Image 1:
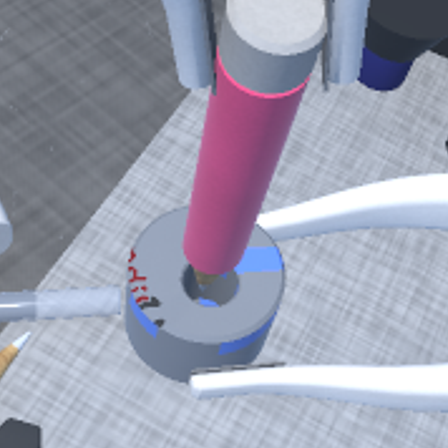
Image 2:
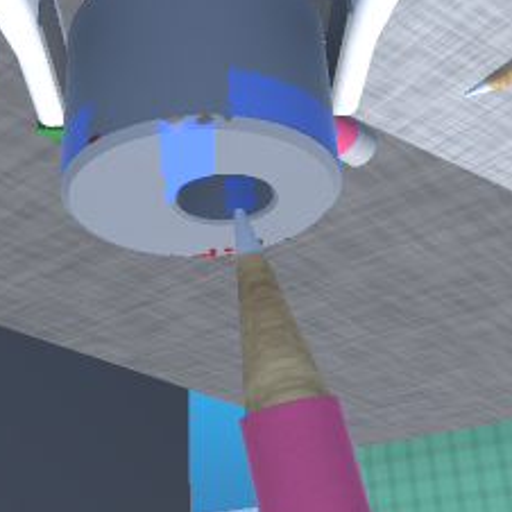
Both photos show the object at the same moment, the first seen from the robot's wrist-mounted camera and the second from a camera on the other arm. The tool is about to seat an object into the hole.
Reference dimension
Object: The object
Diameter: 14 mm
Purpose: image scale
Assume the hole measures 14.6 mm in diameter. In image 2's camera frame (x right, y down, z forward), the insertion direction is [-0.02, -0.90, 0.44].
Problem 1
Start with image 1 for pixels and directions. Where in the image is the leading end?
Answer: [202, 287]

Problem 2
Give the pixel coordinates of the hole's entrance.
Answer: [211, 280]

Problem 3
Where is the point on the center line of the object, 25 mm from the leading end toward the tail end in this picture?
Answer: [211, 253]

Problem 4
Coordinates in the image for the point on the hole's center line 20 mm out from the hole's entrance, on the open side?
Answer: [220, 239]

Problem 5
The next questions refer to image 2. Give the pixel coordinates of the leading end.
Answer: [238, 210]

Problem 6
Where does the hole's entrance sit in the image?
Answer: [224, 201]

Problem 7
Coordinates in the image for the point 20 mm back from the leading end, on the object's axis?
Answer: [270, 336]

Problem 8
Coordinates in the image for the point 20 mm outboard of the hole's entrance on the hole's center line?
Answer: [231, 330]

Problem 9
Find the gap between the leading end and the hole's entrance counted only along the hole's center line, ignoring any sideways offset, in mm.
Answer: 0.2 mm

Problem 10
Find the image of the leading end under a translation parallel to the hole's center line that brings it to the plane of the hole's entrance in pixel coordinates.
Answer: [238, 208]

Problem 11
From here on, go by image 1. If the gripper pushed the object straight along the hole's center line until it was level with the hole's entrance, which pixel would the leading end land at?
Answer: [202, 287]

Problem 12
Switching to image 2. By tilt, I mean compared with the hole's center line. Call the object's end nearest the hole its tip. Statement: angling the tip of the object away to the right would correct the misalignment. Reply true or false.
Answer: true

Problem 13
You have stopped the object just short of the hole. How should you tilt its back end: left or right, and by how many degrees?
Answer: Left, 10°

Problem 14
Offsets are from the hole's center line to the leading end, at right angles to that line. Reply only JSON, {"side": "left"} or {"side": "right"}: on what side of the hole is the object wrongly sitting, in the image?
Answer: {"side": "right"}

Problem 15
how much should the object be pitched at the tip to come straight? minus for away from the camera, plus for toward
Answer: -3°

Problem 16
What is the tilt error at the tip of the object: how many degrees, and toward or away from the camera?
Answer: 3° toward the camera

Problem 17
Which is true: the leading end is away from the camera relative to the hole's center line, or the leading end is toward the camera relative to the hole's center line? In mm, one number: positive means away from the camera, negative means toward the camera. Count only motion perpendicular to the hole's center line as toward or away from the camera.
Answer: 2.7

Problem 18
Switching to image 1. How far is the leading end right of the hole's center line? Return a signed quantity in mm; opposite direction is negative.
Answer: -1.8
